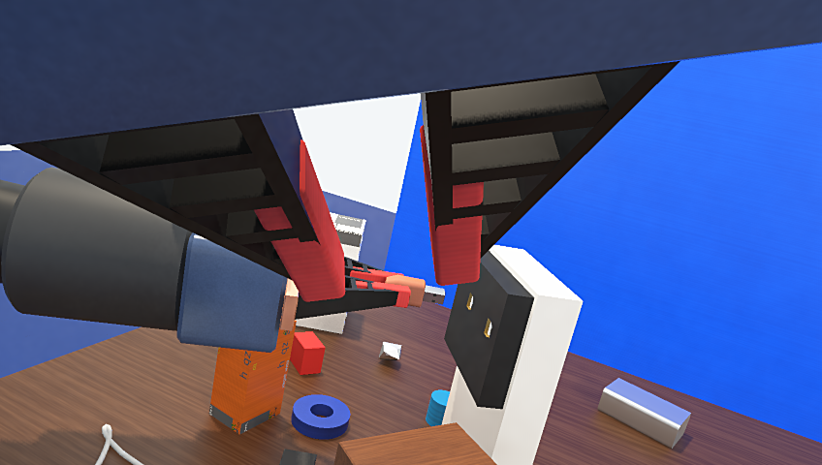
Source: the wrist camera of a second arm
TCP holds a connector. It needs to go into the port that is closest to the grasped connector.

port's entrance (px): (470, 301)
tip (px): (443, 297)
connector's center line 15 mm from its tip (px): (417, 292)
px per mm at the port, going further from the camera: 0.6
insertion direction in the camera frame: [0.96, 0.16, 0.22]
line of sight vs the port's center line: 70.5 degrees
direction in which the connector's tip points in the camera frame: [0.98, 0.19, 0.09]
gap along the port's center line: 15.7 mm
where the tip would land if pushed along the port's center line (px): (469, 301)
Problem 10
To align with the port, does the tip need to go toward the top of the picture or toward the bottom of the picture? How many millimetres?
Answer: down, 0.3 mm
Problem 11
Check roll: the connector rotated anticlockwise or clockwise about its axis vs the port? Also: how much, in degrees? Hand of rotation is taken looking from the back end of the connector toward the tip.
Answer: Unclear from this view: somewhere between 7.0 degrees clockwise and 26.0 degrees anticlockwise. I'd look again from closer, or from another side.
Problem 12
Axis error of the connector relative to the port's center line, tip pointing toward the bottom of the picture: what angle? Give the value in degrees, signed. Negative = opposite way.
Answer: 2.6
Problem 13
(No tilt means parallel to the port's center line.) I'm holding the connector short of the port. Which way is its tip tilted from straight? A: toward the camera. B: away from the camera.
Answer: A
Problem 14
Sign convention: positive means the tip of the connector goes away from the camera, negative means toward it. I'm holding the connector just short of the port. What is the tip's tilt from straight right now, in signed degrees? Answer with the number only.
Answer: -7.0
